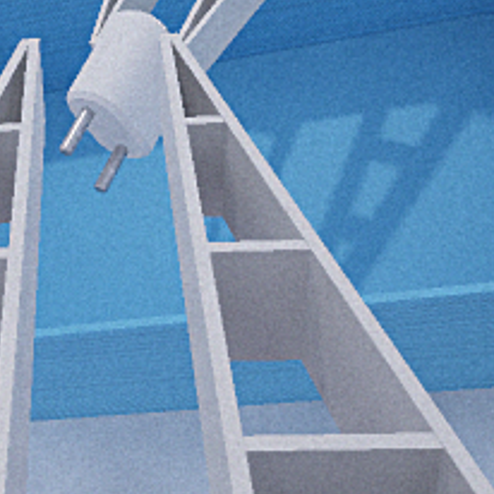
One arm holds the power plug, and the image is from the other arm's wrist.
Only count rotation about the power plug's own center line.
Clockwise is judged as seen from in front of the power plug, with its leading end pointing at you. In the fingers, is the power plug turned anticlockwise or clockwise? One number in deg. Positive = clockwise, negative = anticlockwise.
-17
